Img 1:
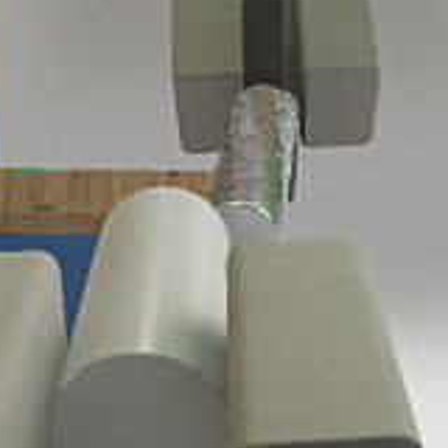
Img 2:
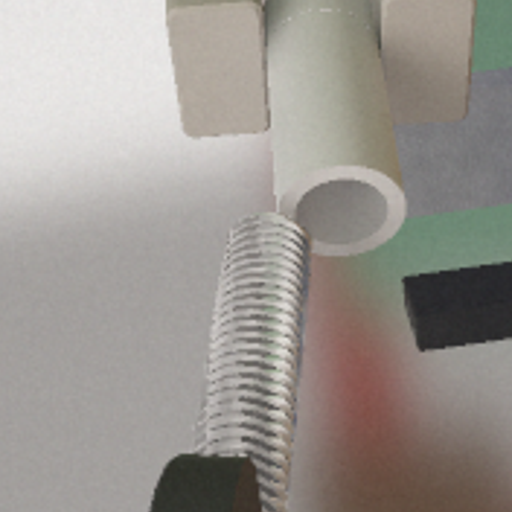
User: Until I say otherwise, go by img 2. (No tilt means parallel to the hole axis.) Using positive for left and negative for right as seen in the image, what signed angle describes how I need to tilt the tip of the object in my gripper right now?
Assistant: 7°

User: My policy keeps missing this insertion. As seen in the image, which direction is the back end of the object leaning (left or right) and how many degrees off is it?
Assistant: Left, 7 degrees

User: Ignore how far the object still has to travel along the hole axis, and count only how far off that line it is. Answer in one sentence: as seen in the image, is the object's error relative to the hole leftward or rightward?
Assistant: Its error is leftward.

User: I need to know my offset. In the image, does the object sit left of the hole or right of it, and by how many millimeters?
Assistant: Left of it, 6.8 mm

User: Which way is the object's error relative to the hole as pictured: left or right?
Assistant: Left

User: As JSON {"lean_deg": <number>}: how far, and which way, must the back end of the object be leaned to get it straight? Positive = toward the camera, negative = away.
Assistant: {"lean_deg": -7}

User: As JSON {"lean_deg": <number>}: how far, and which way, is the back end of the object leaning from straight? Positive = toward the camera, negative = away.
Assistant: {"lean_deg": 7}

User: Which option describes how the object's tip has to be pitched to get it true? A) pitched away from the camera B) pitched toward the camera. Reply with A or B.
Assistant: B
